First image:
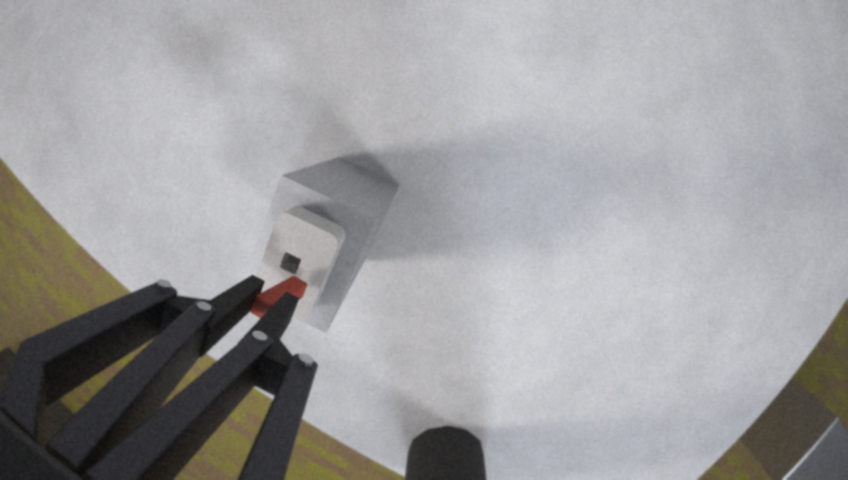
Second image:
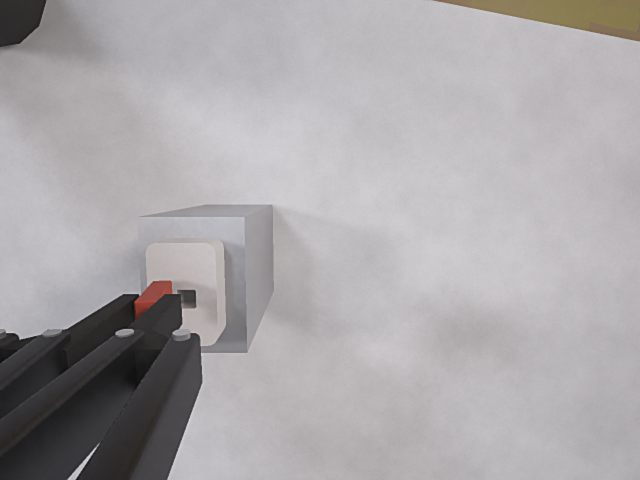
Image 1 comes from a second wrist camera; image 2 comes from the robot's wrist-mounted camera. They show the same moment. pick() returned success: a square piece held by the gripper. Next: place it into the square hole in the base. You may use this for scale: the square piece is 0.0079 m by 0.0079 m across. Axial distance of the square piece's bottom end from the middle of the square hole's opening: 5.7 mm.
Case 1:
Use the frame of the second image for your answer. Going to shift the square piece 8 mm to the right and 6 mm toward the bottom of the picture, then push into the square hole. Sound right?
Not yet. Swing the square piece's back end 10° to the left, pivoting on its tip. Then make that move, and push it straight in.
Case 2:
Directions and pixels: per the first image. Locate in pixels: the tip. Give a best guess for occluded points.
[298, 286]
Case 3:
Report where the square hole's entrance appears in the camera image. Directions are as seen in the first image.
[290, 263]
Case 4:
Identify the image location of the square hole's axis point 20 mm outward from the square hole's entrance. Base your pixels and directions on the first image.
[274, 278]
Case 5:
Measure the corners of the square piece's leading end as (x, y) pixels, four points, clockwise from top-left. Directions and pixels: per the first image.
[294, 276], [307, 283], [302, 296], [289, 289]
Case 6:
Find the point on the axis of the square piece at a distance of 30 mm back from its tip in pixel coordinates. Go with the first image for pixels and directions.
[263, 307]
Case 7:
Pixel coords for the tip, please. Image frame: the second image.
[162, 289]
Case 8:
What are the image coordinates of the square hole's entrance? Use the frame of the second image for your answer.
[186, 299]
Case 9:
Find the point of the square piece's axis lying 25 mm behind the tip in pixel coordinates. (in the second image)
[150, 306]
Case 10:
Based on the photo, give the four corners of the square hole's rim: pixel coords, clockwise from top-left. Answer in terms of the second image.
[176, 290], [195, 290], [196, 308], [177, 308]
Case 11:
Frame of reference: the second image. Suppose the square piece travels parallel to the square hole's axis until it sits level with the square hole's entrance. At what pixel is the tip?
[167, 286]
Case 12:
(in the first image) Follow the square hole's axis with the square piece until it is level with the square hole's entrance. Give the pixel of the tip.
[302, 281]
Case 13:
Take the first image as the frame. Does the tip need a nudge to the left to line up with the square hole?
yes
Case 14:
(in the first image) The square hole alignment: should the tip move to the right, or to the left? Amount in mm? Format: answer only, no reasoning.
left, 5 mm
